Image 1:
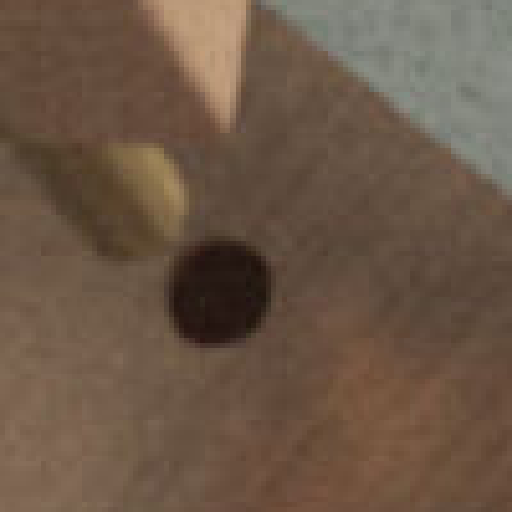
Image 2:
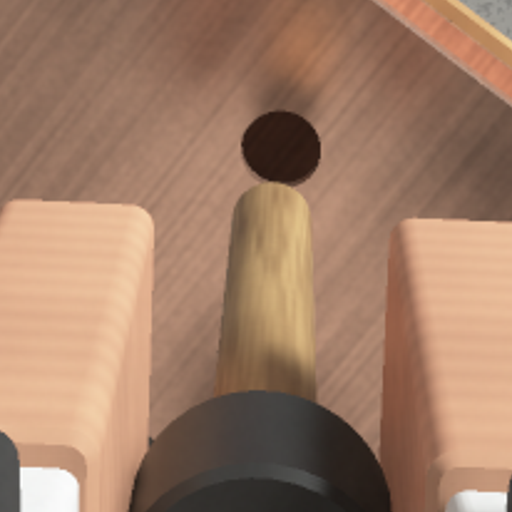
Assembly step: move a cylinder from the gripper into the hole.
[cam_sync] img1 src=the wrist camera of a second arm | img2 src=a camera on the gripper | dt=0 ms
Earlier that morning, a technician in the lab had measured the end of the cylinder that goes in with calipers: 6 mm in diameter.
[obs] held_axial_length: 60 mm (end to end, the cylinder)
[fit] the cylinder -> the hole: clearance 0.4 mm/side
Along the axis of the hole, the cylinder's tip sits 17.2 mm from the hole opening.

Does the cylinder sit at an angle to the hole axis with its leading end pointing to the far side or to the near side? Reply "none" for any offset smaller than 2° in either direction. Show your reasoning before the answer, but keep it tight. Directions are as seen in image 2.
Leading end at [271, 220]
30 mm back along its center line: [266, 367]
If it were straight, that would be at [252, 374]
The difference has a component of 8.9 px to the near side
At about 15.68 px/mm, that's 8.9 / 15.68 = 0.6 mm
Its rear end leans asin(0.6 / 30) = 1° that way, so its leading end points to the far side
Answer: none
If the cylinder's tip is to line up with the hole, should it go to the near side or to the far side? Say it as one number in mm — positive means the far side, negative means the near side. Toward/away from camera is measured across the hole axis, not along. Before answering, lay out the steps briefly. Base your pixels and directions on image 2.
Image 2: leading end at [271, 220], hole at [280, 149]
Image 1: leading end at [130, 207], hole at [216, 291]
Let g be the gap along the axis, d the offset away from image 2's camera, and s the offset to the right in image 2
s ≈ 0.0 mm
In image 2 it looks 5.4 mm out along the axis: 0.28 g + 0.96 d = 5.4
In image 1 it looks 6.2 mm out along the axis: 0.38 g - 0.58 d - 0.72 s = 6.2
Solving: g = 17.2 mm, d = 0.6 mm
Answer: -0.6
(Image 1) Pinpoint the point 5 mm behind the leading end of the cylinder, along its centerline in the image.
[105, 175]
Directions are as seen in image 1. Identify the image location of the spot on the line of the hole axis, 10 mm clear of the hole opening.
[169, 238]
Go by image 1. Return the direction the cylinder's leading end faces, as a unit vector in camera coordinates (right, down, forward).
[0.22, 0.18, 0.96]
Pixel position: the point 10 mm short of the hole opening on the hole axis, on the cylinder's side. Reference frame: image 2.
[276, 184]
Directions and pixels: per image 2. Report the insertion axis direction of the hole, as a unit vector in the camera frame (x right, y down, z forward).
[0.09, -0.15, 0.98]
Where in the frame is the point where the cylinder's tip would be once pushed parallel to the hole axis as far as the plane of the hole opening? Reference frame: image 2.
[279, 157]
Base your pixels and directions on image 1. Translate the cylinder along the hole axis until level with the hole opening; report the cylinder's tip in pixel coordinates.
[214, 302]
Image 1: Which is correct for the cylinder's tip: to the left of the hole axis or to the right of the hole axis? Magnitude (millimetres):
Left, 0.1 mm
